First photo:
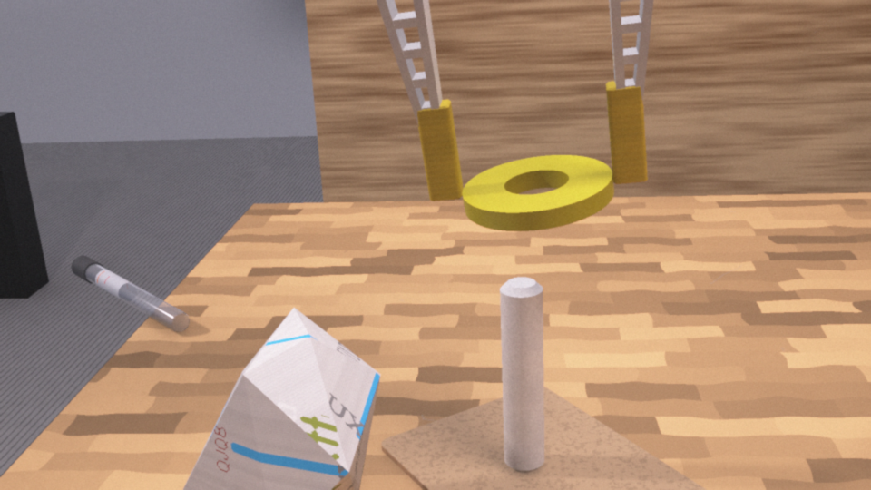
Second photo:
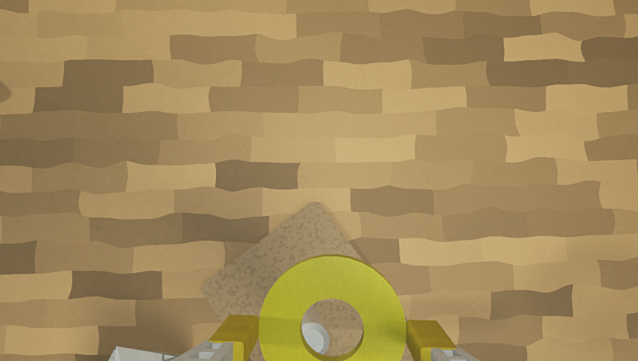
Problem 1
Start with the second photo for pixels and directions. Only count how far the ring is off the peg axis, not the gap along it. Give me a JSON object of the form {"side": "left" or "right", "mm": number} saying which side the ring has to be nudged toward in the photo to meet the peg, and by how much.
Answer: {"side": "left", "mm": 5.0}
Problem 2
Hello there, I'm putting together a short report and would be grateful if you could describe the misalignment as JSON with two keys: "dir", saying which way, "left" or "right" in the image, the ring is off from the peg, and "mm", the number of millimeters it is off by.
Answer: {"dir": "right", "mm": 5.0}
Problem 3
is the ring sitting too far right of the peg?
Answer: yes
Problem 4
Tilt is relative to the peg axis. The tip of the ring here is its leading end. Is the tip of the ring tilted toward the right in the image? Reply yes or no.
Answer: yes
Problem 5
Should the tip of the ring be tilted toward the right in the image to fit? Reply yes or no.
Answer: no
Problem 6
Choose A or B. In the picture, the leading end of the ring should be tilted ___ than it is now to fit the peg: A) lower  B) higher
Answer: A
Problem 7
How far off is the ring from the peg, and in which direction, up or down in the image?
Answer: 8.8 mm up
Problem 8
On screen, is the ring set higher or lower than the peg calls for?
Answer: higher
